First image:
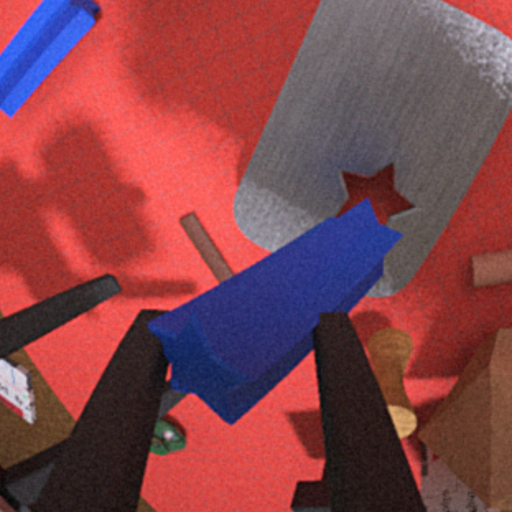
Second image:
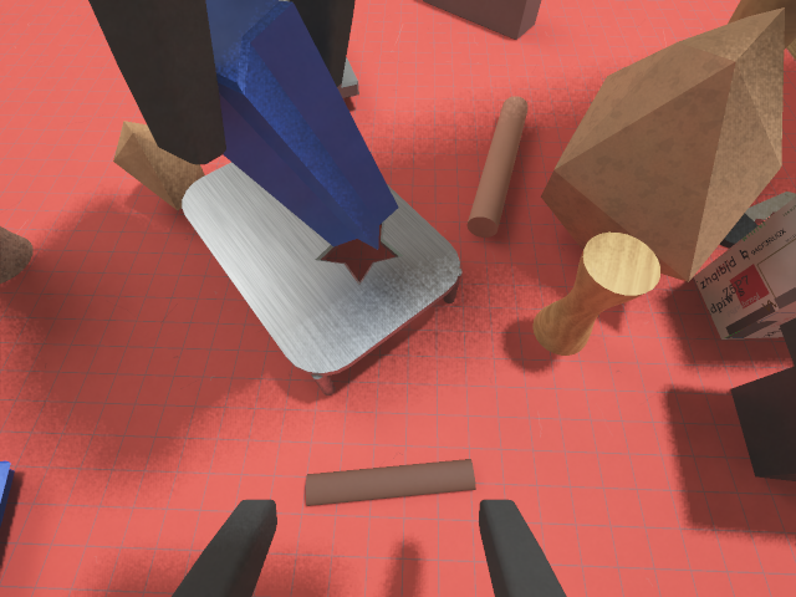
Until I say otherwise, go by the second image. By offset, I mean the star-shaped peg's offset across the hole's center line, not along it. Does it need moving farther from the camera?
Yes.
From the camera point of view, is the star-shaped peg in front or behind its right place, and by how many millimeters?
In front, 3.8 mm
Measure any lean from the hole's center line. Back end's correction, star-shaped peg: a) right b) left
a
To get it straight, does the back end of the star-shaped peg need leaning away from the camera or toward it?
Away from the camera
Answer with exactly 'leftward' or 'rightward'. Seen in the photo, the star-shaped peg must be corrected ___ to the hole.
leftward
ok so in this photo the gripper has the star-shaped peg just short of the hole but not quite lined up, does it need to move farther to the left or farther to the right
farther to the left
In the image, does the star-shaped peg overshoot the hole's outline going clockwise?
No.
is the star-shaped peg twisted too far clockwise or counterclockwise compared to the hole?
counterclockwise
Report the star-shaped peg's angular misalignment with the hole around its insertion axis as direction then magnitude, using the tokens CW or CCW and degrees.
CCW 23
